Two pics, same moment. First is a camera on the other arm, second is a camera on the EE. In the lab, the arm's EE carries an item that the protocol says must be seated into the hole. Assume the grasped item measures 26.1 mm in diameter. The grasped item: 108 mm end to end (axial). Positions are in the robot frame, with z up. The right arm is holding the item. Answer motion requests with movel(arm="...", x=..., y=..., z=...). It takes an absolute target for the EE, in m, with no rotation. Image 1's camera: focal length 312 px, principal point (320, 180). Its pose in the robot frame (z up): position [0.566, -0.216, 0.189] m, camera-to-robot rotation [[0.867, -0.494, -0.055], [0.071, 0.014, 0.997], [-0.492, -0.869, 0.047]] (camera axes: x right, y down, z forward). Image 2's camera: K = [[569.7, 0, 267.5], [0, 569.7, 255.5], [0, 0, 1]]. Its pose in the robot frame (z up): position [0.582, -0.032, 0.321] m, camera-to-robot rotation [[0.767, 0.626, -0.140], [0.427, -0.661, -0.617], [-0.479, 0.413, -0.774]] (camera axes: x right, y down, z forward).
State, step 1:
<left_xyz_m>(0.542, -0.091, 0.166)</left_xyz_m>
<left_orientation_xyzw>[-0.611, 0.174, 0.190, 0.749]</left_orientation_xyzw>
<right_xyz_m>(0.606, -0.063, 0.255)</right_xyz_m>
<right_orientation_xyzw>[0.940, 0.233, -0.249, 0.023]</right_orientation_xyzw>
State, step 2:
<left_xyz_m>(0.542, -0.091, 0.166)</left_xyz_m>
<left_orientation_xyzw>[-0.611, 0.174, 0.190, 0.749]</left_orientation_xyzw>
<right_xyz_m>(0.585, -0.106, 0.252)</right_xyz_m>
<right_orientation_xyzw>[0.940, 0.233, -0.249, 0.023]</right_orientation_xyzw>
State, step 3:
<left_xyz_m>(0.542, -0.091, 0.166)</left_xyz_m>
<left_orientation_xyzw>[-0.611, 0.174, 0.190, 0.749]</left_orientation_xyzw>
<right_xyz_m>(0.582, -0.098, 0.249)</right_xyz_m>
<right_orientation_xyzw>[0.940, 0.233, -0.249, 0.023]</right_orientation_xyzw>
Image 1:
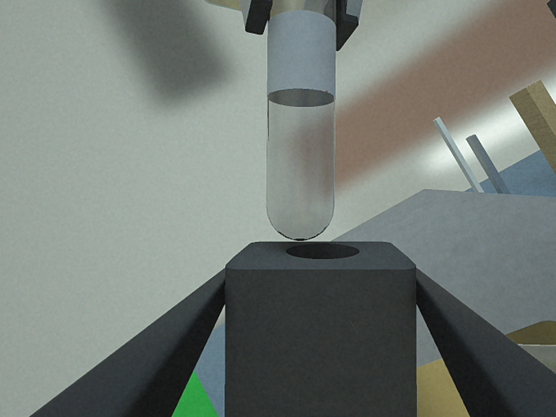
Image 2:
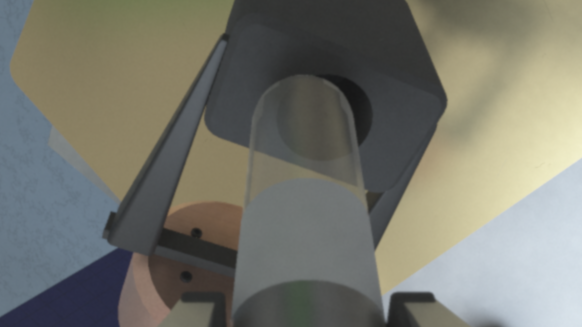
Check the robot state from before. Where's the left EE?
(0.542, -0.091, 0.166)
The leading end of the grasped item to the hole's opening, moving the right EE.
movel(arm="right", x=0.588, y=-0.101, z=0.242)
